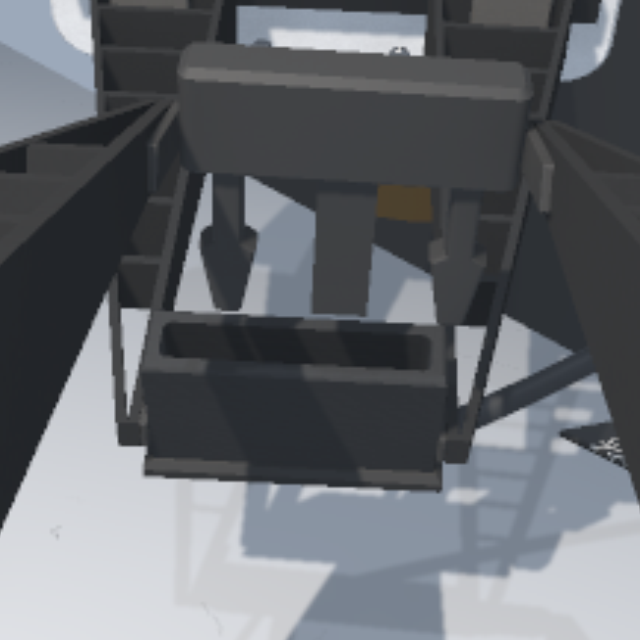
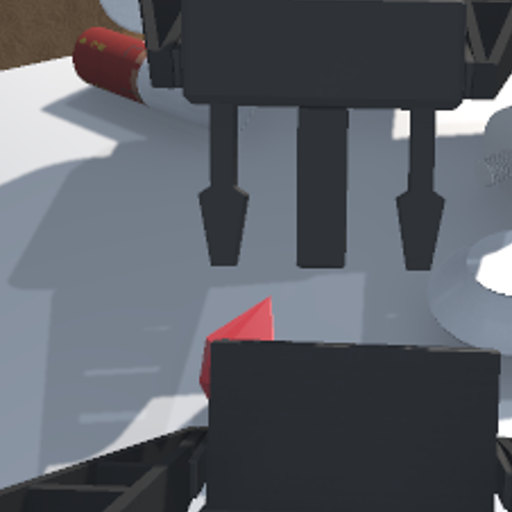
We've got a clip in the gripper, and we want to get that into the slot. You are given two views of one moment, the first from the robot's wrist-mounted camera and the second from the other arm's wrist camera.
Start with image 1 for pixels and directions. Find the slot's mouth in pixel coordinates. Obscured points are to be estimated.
[296, 346]
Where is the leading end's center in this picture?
[339, 305]
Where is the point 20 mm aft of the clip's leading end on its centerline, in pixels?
[347, 191]
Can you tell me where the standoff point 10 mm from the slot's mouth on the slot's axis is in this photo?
[296, 304]
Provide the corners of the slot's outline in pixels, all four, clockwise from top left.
[163, 321], [431, 335], [432, 371], [157, 356]
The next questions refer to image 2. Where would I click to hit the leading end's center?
[321, 267]
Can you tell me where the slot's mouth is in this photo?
[356, 344]
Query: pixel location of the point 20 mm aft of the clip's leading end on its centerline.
[323, 132]
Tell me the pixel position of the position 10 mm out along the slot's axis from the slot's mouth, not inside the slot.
[358, 278]
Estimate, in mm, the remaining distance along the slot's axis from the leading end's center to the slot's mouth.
11.5 mm
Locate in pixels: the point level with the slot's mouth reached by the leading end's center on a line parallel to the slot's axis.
[318, 342]
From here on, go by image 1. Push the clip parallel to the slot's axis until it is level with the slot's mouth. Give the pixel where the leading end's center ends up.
[336, 353]
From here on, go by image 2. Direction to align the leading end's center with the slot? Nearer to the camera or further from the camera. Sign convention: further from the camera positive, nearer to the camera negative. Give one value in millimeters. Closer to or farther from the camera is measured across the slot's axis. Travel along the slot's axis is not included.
-0.9
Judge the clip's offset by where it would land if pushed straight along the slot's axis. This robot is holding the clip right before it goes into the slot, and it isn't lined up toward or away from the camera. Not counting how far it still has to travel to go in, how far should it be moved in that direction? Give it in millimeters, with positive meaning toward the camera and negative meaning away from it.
+0.9 mm
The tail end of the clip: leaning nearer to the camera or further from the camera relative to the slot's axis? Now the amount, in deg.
9° nearer
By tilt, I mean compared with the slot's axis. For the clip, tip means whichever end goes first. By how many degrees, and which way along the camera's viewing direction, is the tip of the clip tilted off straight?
9° away from the camera
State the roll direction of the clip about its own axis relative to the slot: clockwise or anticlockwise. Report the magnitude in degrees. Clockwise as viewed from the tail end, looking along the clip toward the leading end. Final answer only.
0°
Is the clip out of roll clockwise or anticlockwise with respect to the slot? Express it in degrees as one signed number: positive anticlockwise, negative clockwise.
0
